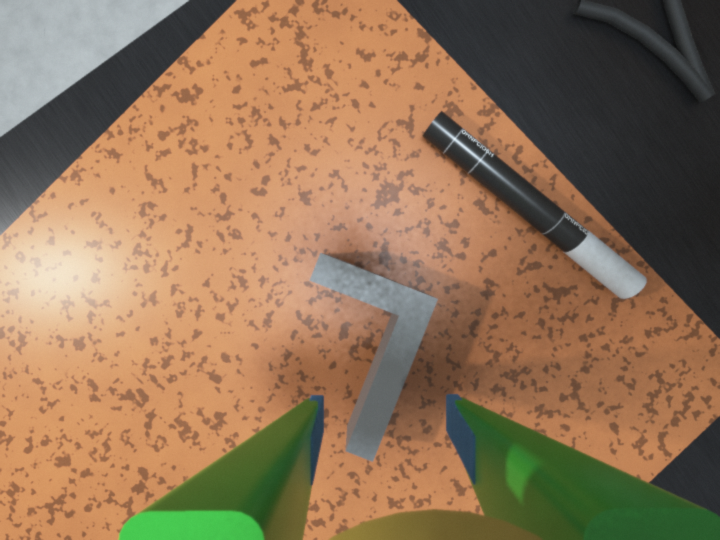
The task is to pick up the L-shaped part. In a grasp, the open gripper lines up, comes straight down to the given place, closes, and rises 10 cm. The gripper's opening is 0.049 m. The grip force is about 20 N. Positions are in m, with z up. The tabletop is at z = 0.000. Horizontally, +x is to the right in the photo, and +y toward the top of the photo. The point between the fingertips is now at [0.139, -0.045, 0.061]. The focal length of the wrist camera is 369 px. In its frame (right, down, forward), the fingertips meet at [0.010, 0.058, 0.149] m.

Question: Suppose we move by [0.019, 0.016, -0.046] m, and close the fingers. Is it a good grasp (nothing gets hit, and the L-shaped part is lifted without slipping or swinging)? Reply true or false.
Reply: true

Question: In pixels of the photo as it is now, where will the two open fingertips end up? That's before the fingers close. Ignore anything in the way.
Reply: [368, 347] and [461, 346]

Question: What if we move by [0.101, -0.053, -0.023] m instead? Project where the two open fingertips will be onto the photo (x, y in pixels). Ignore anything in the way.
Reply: [544, 505] and [649, 504]

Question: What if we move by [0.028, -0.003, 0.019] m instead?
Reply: [399, 445] and [538, 444]

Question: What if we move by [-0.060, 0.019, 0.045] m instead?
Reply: [96, 412] and [271, 411]

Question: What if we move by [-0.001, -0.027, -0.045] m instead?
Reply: [330, 429] and [423, 428]

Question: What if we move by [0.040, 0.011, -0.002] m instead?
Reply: [423, 384] and [543, 384]

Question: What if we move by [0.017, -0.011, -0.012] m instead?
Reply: [365, 425] and [477, 425]

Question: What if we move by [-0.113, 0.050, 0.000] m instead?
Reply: [40, 288] and [162, 287]
